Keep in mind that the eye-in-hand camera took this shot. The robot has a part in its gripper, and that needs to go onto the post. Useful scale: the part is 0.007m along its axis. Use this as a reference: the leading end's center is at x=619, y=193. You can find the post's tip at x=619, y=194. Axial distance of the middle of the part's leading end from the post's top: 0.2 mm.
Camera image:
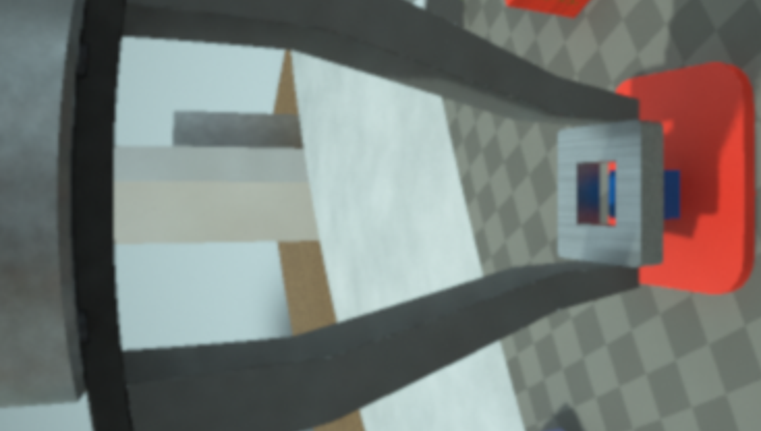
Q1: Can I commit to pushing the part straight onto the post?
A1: Yes. It's lined up and straight, so guide it straight on.

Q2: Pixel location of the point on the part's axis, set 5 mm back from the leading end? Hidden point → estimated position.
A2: x=602, y=193

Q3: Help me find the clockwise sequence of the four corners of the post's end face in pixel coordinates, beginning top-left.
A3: x=608, y=176, x=631, y=176, x=631, y=213, x=608, y=212

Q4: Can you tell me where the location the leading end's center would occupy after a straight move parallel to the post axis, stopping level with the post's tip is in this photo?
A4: x=619, y=193
